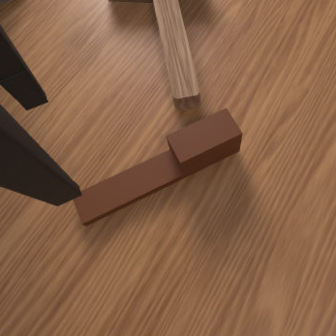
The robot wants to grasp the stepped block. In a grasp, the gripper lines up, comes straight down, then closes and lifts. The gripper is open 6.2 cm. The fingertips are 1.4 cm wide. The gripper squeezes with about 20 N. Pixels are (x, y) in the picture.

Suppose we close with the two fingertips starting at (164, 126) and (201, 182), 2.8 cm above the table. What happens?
It's held firmly, and lifts cleanly.
